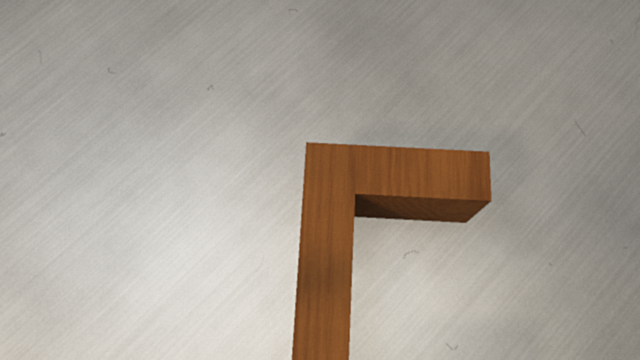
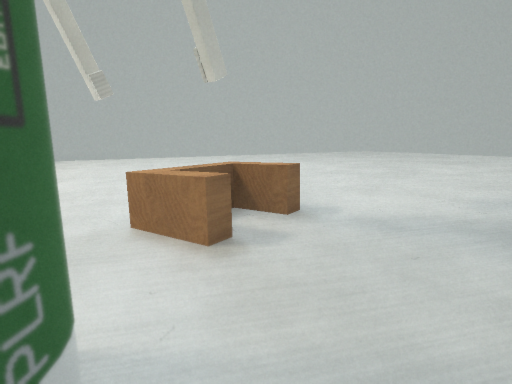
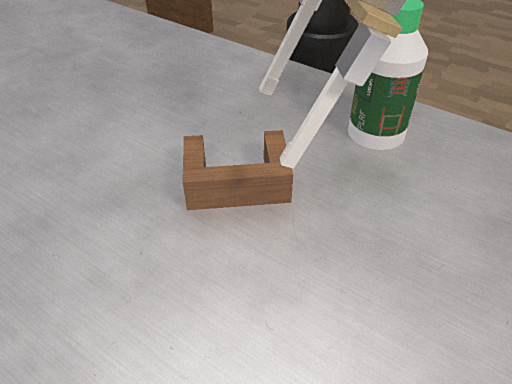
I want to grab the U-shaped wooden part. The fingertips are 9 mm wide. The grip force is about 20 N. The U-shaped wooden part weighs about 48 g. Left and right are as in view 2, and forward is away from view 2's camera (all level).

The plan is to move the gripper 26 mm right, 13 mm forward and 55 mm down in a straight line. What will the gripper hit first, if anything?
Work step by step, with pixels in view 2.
Path of the gripper's tip: (152, 89) to (210, 188)
Height above the table: 72 mm to 17 mm
Nothing is in the way.
Answer: Nothing
